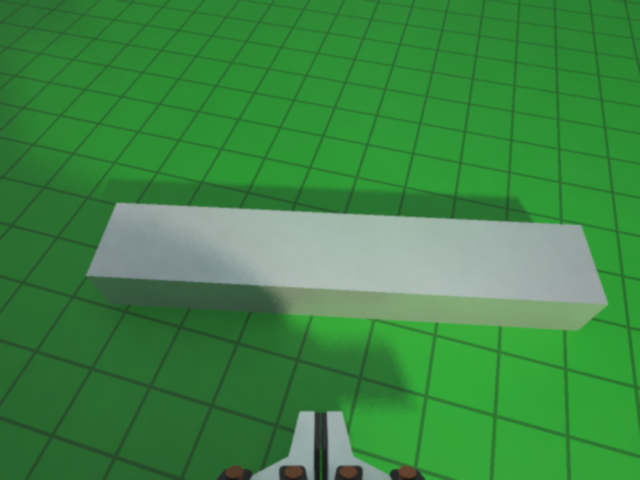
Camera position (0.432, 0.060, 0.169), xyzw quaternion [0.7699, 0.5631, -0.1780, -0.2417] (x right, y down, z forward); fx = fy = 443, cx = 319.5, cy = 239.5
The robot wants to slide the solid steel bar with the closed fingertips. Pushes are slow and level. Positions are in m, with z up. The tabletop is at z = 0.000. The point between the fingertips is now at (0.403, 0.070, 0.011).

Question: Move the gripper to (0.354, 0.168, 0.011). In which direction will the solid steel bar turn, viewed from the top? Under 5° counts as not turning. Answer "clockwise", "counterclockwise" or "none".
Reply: counterclockwise
